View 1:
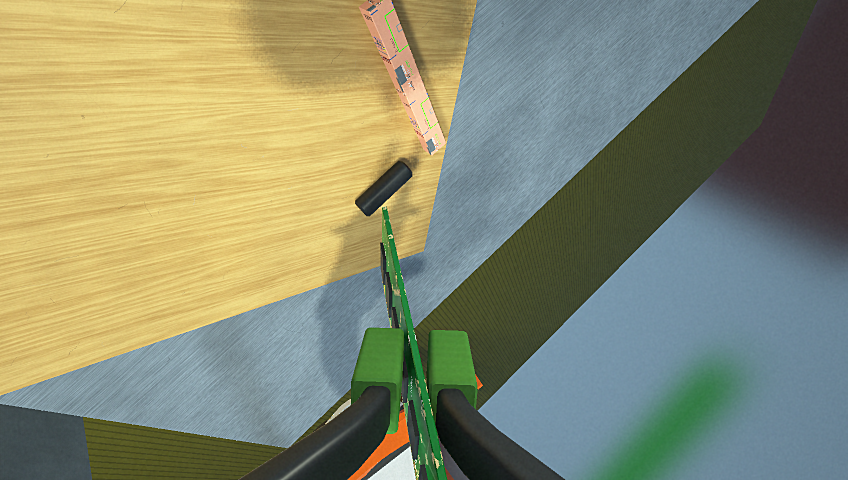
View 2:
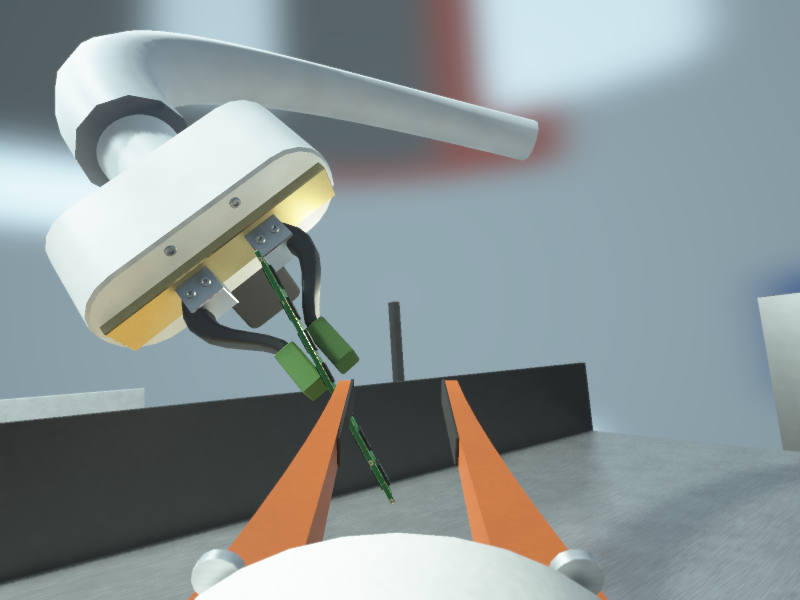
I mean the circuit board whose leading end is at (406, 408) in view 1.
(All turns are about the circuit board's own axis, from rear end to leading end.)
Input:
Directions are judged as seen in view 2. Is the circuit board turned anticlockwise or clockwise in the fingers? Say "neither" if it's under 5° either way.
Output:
clockwise

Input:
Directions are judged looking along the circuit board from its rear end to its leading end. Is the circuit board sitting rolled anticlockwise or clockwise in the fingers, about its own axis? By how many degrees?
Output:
anticlockwise, 12.2°
